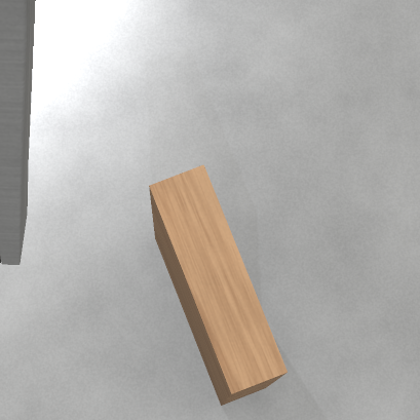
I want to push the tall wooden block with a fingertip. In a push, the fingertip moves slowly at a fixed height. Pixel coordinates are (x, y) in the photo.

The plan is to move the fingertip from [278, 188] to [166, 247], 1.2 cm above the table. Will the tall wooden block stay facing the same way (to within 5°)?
No.
